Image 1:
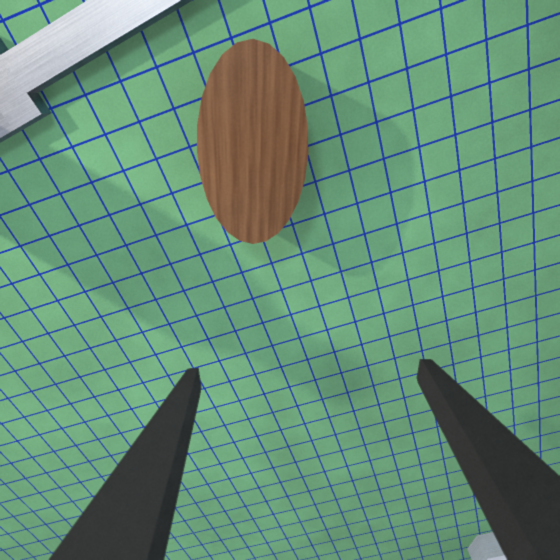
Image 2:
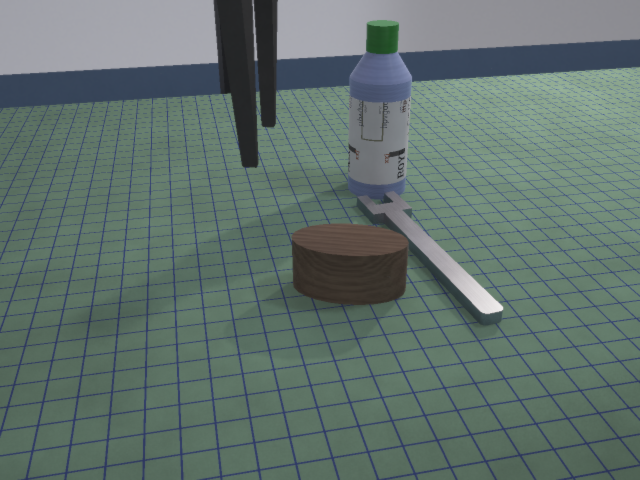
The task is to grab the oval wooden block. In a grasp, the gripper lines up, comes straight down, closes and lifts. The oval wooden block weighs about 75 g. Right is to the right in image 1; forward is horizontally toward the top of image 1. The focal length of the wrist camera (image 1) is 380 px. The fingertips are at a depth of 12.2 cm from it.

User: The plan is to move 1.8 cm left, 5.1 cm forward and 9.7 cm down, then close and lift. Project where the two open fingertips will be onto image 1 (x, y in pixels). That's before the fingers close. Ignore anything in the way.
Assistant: (184, 163) and (328, 159)

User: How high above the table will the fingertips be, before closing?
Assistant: 1.9 cm

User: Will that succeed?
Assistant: Yes
